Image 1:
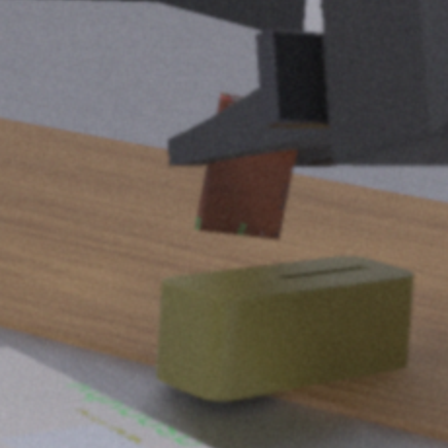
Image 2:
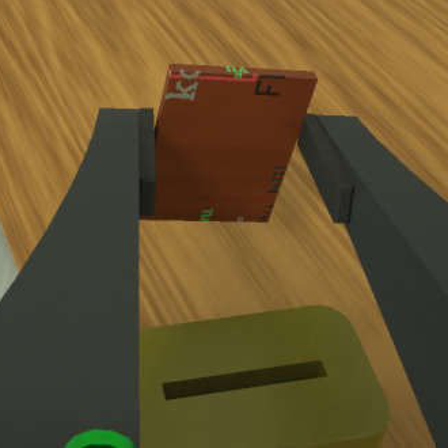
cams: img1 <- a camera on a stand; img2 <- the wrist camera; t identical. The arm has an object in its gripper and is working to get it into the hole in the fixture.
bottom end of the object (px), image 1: (237, 235)
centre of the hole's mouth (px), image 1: (324, 272)
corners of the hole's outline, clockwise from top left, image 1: (277, 276), (361, 265), (370, 268), (286, 279)
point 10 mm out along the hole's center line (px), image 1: (328, 228)
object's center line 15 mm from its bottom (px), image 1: (249, 171)
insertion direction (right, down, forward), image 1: [-0.09, 0.98, 0.16]
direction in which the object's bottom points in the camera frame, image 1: [-0.20, 0.98, 0.03]
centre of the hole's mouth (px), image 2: (244, 379)
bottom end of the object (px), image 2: (202, 217)
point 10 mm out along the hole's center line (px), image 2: (249, 338)
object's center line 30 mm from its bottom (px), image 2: (241, 80)
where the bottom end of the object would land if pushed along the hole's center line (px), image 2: (201, 226)
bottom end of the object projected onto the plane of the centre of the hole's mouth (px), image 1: (236, 244)

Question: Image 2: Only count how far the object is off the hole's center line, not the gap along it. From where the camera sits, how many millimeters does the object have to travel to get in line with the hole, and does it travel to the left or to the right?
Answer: 9.1 mm, to the right

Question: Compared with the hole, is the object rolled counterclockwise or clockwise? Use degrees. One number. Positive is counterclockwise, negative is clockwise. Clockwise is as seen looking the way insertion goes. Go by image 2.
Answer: -1.5

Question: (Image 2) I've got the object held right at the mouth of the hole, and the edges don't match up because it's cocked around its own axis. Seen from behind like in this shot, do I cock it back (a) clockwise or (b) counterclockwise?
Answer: b

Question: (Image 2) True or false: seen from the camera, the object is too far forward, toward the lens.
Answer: False

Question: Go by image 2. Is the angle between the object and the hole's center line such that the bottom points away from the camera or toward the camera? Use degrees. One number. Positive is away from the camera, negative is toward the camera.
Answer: -3.3

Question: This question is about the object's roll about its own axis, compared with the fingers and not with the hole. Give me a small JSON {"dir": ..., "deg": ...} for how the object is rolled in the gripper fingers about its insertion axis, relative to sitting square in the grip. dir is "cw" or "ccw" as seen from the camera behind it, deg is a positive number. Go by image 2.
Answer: {"dir": "ccw", "deg": 9.3}

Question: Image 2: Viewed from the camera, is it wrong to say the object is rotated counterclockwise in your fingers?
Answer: No

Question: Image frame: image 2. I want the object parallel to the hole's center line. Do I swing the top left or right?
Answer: left

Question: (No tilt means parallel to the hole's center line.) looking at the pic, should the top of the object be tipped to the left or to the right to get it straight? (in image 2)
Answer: left
